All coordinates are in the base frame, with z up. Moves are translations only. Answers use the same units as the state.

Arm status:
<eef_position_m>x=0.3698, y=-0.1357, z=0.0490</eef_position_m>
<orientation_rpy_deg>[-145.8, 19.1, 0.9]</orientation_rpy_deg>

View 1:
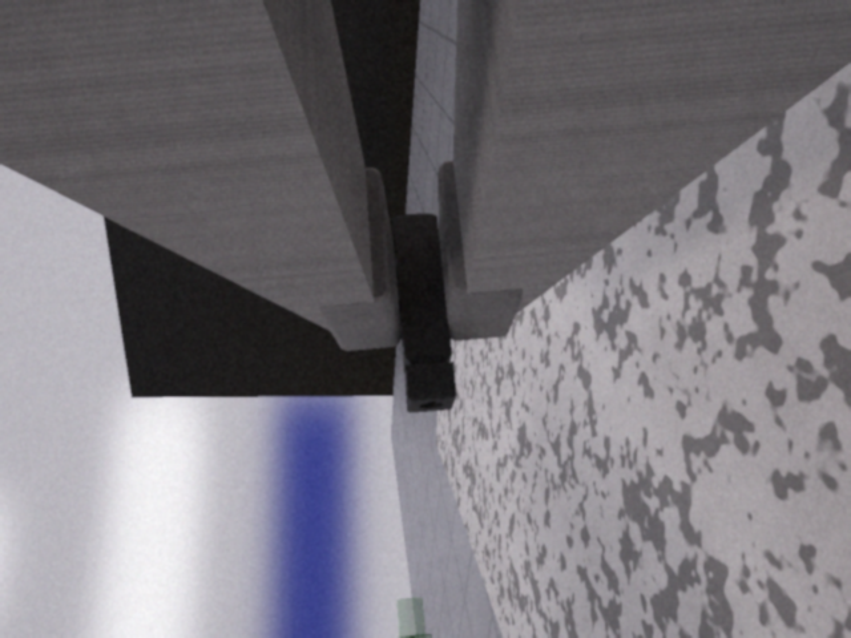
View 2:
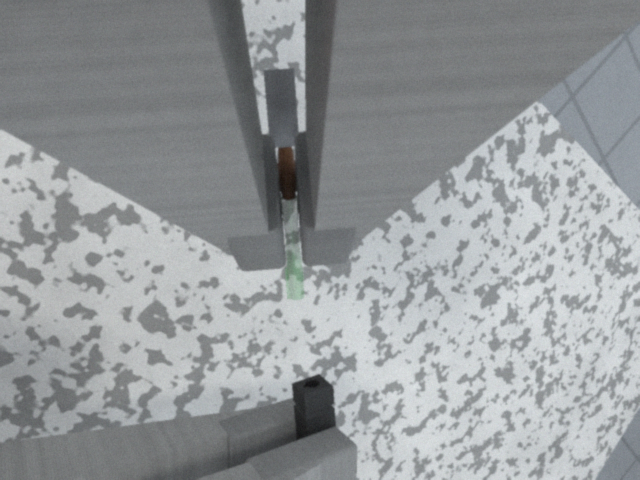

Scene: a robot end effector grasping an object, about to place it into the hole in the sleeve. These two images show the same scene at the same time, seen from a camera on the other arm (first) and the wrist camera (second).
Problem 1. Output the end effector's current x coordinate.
0.3698 m
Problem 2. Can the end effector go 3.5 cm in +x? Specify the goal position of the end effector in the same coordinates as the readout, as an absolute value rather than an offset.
x=0.4048, y=-0.1357, z=0.0490
